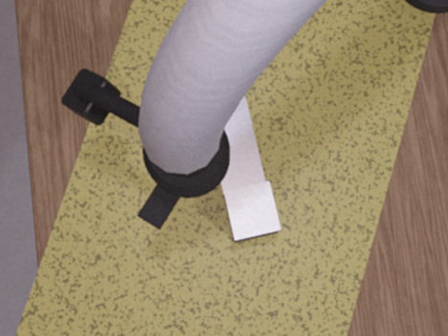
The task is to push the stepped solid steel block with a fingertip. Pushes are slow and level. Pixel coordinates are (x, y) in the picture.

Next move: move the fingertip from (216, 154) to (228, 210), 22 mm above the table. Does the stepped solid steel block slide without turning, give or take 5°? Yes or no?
No

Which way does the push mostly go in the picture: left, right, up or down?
down
